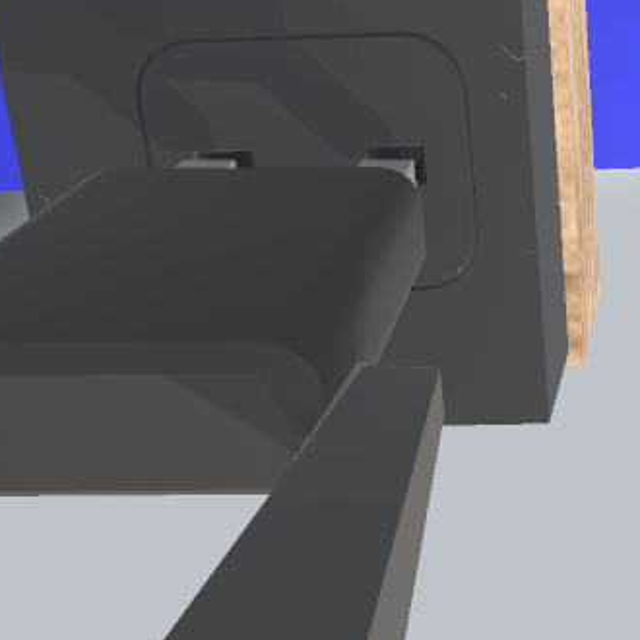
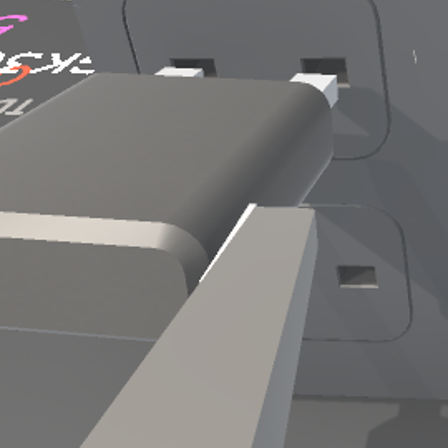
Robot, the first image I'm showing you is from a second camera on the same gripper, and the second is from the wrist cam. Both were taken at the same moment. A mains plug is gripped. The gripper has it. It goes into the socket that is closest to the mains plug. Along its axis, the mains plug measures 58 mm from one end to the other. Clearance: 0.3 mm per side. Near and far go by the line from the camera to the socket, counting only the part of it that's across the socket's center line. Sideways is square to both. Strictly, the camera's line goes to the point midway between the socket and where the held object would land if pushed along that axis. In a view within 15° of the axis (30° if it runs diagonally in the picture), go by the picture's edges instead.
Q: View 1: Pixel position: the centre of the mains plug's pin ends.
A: (302, 173)

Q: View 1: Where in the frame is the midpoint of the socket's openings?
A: (309, 167)

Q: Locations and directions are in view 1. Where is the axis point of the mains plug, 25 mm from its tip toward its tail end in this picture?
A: (230, 255)

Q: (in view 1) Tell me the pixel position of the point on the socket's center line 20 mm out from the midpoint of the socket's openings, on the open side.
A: (248, 204)

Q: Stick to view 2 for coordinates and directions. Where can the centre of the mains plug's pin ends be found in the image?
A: (252, 82)

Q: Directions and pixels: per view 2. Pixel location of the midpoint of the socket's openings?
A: (259, 73)

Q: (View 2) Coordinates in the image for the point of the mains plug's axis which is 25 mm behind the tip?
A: (180, 145)

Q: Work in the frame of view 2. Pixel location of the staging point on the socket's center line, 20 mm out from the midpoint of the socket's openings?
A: (215, 136)

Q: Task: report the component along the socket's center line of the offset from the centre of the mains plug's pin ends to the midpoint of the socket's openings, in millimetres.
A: 3.3

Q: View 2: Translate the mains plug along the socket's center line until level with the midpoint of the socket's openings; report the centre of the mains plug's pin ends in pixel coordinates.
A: (259, 72)

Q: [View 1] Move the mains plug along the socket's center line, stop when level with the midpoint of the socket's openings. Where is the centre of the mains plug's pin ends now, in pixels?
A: (311, 168)

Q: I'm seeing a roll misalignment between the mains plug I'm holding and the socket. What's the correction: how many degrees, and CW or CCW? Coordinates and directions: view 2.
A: 2° CCW

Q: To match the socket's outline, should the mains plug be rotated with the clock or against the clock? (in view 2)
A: against

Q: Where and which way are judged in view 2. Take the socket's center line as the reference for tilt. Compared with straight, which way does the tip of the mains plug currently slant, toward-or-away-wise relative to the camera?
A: Away from the camera

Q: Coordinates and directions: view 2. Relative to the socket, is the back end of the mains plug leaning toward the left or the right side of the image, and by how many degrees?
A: Toward the left side, 6 degrees

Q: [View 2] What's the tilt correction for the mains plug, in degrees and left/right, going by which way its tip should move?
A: 6° left
